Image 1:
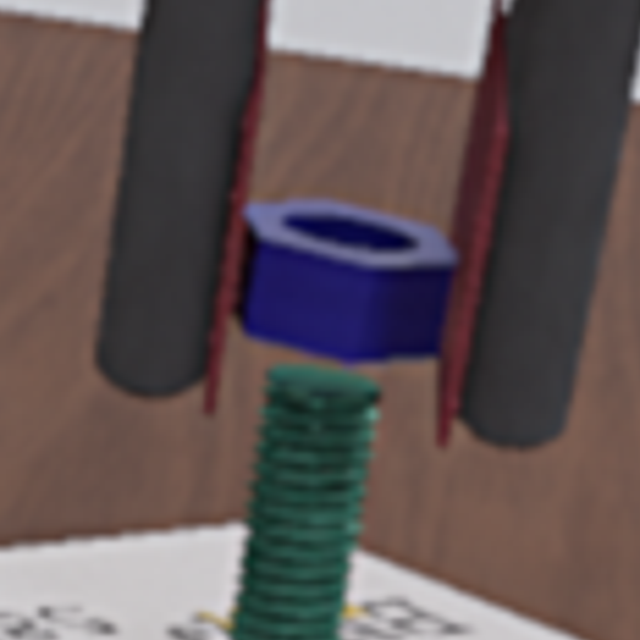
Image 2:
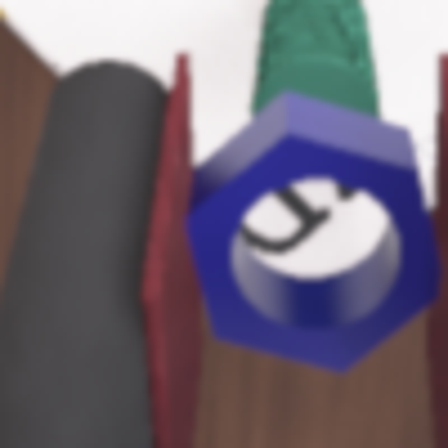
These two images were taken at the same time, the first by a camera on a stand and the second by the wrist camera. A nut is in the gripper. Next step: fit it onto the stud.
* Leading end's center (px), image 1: (330, 334)
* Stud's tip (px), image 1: (323, 378)
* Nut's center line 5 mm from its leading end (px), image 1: (344, 259)
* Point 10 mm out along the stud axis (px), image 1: (347, 228)
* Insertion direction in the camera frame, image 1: [-0.11, 0.96, 0.25]
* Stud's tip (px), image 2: (315, 118)
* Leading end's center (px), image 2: (311, 206)
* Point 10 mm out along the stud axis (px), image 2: (315, 173)
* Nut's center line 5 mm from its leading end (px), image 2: (314, 243)
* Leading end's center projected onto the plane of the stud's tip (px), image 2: (311, 184)
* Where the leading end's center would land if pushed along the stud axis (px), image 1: (321, 392)
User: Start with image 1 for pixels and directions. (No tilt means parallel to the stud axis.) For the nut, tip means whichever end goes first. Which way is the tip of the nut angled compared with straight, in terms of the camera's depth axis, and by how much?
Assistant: Away from the camera, 3°
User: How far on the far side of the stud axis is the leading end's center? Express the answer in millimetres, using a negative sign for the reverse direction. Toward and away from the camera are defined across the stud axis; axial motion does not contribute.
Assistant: -4.1
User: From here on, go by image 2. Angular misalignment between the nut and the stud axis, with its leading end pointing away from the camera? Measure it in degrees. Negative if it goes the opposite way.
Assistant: -3
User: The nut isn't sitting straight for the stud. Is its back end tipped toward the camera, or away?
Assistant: Away
